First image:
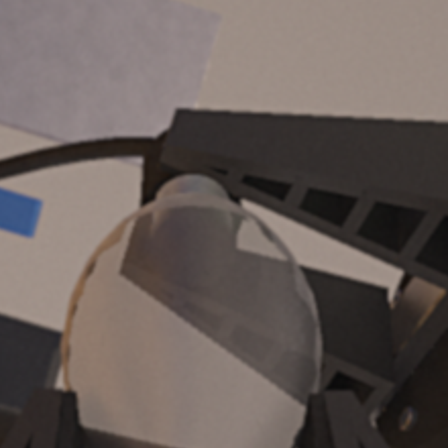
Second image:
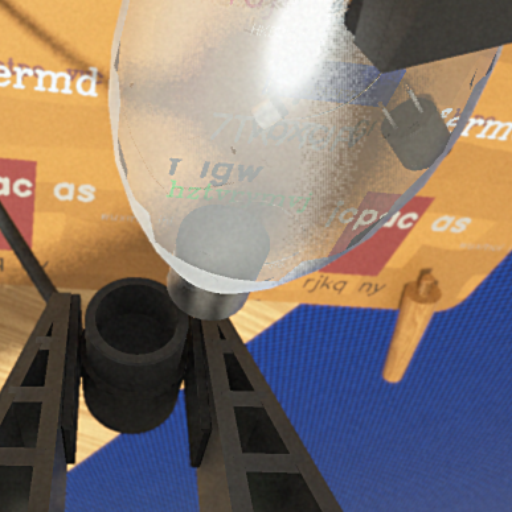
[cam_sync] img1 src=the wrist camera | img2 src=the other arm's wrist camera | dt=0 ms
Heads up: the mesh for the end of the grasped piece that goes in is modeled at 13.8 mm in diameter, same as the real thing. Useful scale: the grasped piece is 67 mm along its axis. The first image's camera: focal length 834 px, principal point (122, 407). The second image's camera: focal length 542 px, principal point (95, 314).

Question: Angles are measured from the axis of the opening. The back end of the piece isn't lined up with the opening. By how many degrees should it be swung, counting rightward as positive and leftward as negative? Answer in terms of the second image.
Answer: -3°

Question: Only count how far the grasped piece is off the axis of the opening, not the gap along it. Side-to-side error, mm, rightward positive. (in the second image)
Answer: 10.8 mm

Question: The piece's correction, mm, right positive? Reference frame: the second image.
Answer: -10.8 mm

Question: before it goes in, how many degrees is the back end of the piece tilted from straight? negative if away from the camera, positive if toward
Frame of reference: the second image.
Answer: -3°

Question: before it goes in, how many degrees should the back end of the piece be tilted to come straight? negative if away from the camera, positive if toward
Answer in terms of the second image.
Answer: +3°

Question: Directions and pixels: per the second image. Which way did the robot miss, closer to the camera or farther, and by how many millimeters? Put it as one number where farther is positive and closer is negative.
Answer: +6.3 mm

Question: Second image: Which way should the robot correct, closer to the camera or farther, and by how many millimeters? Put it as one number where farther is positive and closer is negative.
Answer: -6.3 mm

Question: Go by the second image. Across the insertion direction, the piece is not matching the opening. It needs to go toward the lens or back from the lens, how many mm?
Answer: Toward the lens, 6.3 mm.
